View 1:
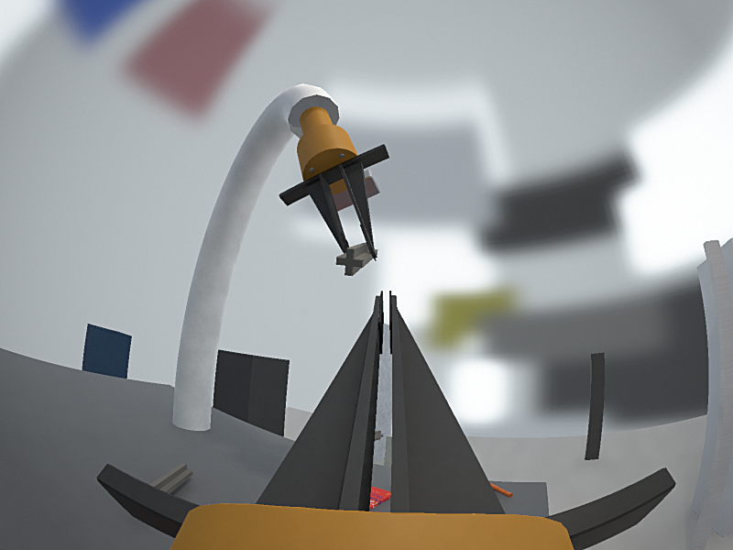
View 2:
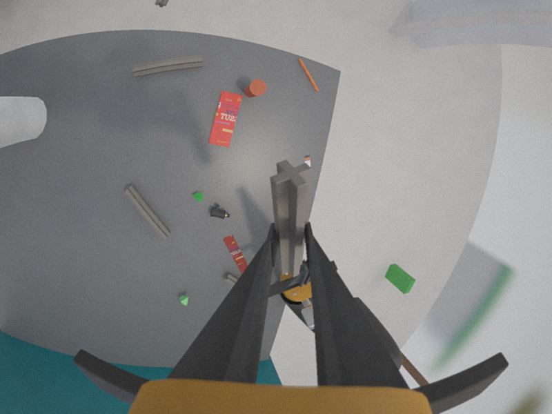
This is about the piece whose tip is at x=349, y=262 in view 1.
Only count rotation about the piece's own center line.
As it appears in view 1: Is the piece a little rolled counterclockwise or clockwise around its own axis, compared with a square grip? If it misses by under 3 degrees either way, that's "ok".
clockwise

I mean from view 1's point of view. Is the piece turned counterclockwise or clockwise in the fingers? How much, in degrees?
clockwise, 29 degrees

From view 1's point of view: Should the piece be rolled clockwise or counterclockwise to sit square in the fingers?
counterclockwise

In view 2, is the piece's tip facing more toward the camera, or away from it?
away

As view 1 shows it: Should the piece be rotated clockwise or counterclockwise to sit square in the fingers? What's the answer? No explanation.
counterclockwise
